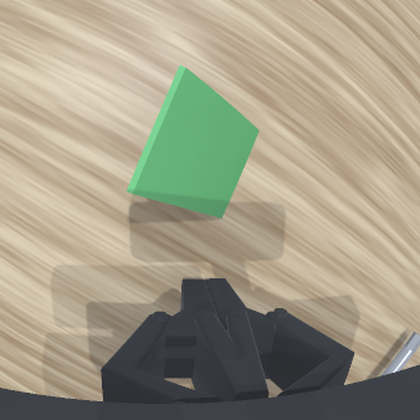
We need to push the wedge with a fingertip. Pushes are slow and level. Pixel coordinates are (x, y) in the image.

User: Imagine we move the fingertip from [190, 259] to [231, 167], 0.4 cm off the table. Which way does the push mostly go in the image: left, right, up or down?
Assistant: up

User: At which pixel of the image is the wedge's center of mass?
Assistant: [188, 148]

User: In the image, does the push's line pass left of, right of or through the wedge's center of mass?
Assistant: Right of it

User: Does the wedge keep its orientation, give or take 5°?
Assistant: No
